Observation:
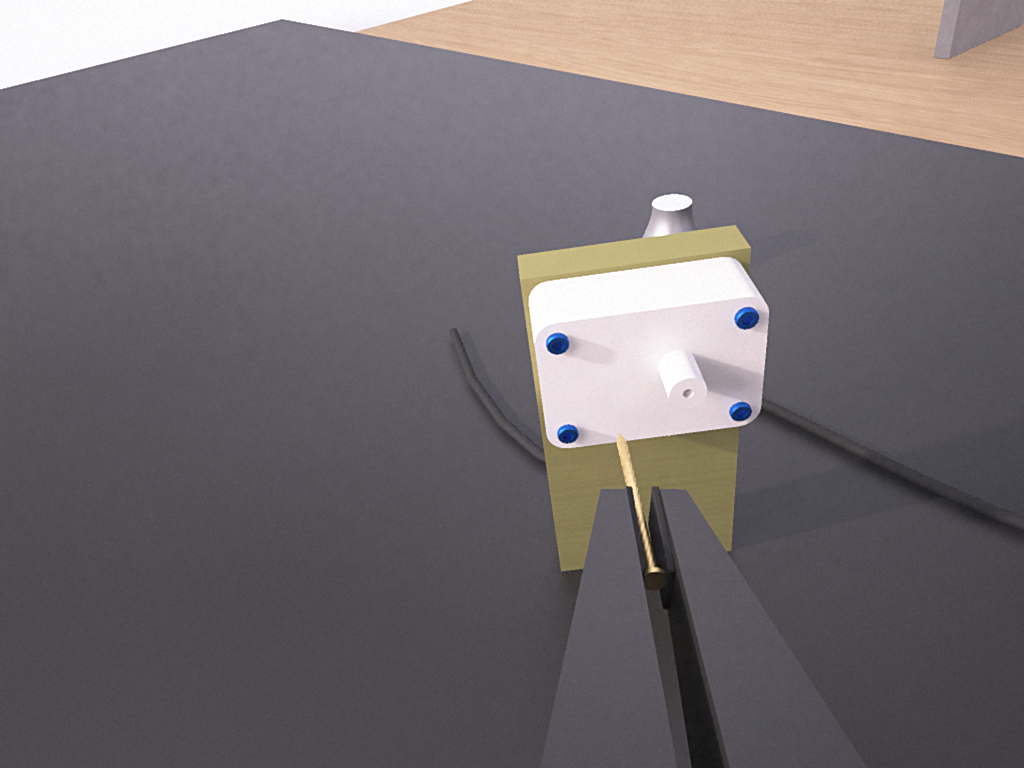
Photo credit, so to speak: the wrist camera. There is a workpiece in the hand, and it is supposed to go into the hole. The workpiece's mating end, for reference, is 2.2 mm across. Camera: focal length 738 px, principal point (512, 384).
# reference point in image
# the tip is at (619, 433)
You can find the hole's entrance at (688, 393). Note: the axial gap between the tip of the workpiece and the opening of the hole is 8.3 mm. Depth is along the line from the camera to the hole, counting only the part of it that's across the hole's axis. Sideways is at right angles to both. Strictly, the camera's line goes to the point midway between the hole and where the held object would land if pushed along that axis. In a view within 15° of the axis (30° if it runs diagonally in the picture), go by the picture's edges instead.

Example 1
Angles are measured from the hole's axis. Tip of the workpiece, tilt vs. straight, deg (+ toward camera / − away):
-4°
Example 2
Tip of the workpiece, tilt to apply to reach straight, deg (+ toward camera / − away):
4°
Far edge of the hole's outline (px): (689, 397)
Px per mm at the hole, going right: 4.4
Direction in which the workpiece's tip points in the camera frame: [-0.01, -0.53, 0.85]
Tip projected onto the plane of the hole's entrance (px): (613, 411)
